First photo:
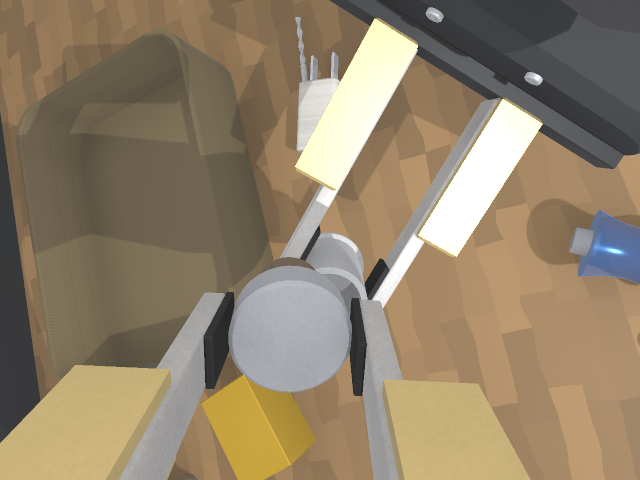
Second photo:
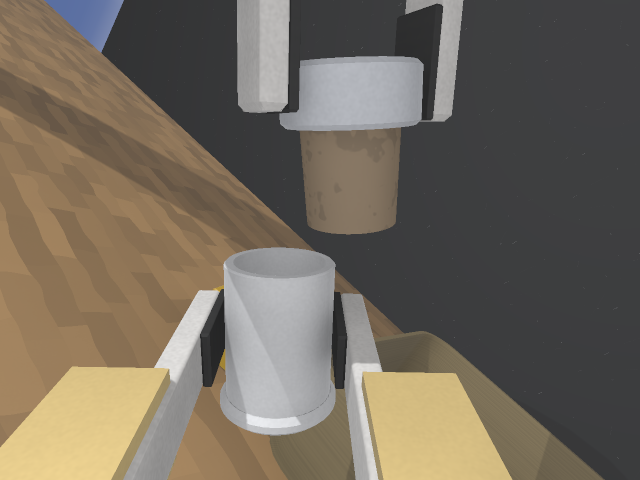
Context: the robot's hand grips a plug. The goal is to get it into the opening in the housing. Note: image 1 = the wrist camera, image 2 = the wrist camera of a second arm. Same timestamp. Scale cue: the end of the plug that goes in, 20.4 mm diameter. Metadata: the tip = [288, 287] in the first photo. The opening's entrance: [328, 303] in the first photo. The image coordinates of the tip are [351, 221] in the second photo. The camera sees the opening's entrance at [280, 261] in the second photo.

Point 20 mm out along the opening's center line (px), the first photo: [329, 334]
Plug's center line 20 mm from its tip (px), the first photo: [290, 317]
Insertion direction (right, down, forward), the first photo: [0.01, -0.30, 0.95]
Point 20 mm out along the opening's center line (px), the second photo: [281, 174]
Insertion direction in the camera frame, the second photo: [-0.03, 0.97, 0.24]
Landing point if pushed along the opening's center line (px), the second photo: [348, 266]
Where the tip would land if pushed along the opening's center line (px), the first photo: [291, 274]

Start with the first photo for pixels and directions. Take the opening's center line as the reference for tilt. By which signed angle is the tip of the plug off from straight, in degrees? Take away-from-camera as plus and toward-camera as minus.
+2°

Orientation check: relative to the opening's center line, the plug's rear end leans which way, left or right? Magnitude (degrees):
6° right

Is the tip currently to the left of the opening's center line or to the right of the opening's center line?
Left

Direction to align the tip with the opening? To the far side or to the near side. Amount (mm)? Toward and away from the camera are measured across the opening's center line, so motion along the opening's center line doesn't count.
9 mm to the far side

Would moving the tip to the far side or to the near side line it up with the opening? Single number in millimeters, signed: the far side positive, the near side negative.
9
